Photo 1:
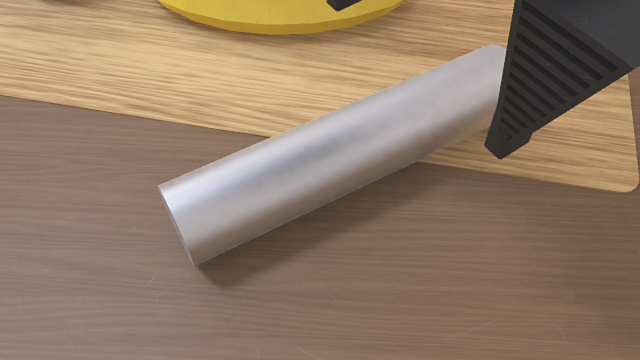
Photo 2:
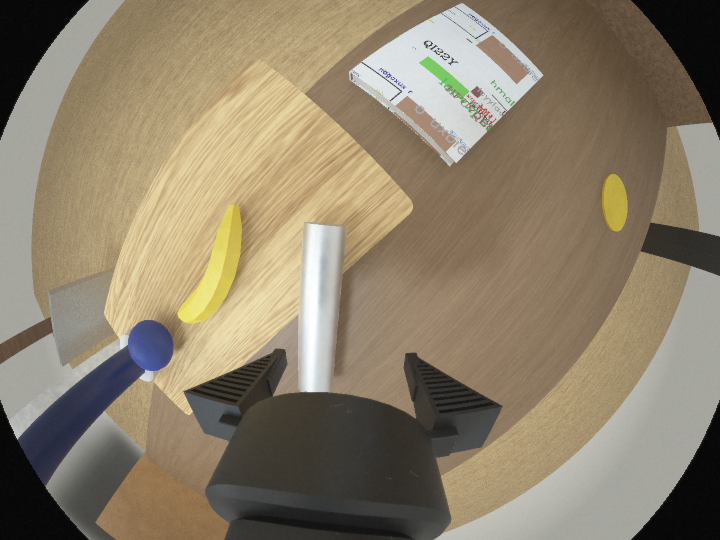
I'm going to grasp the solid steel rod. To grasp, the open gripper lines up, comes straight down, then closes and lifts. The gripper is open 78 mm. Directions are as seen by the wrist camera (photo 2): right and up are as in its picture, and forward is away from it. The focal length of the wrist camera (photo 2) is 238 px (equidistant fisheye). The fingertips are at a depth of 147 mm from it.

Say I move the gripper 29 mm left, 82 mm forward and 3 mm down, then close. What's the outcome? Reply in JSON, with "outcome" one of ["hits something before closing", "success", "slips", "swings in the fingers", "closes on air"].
{"outcome": "swings in the fingers"}

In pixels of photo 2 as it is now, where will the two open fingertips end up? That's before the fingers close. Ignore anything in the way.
[283, 329] and [359, 333]

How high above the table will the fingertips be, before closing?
13 mm

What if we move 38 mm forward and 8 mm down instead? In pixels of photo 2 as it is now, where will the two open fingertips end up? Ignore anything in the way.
[300, 349] and [395, 352]

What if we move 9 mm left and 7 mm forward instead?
[277, 352] and [389, 357]
